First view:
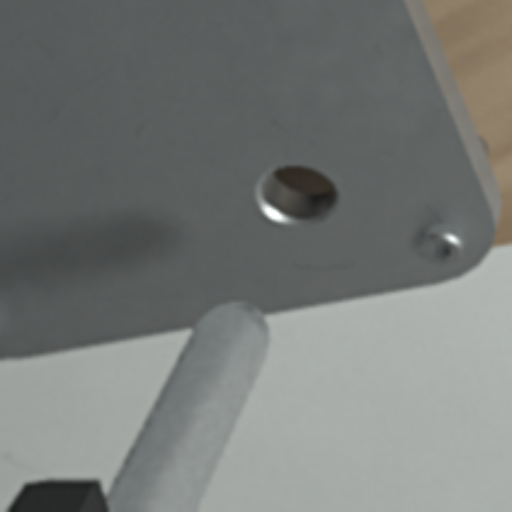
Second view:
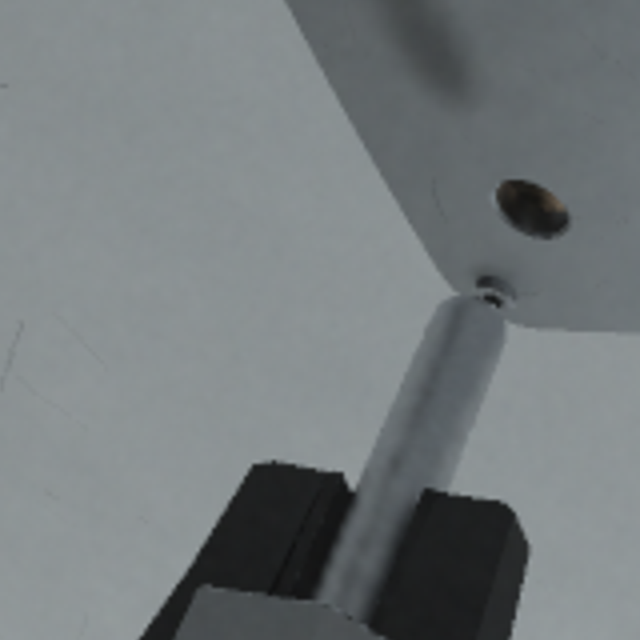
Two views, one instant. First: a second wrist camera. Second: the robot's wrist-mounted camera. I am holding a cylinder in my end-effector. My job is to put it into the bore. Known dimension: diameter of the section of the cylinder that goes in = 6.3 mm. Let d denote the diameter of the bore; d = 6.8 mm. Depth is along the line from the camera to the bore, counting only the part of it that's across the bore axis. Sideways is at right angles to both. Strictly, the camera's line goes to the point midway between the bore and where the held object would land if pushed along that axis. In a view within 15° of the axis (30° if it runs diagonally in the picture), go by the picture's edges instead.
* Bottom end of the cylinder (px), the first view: (244,314)
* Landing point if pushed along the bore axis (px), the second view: (527,204)
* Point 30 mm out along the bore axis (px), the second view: (400,485)

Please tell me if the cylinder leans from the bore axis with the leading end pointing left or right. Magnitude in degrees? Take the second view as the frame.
Left, 1.9°
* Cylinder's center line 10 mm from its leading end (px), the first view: (189,426)

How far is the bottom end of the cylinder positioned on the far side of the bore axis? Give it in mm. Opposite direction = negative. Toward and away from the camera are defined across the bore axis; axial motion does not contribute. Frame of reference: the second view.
-1

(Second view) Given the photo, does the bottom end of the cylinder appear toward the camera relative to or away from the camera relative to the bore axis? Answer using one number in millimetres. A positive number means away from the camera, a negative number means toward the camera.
-1
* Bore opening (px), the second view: (530,209)
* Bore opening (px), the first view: (297,195)
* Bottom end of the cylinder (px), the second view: (478,305)

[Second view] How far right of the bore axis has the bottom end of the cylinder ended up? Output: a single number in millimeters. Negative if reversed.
0

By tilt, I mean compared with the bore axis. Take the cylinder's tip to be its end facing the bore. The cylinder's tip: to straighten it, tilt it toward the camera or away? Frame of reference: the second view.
Toward, by 4.7°.

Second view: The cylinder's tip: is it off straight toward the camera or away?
Away, by 4.7°.
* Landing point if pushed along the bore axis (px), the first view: (289,196)

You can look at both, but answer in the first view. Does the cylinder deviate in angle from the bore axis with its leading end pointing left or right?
Right

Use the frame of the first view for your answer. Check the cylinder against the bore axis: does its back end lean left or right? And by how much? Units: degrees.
Left, 4.6°
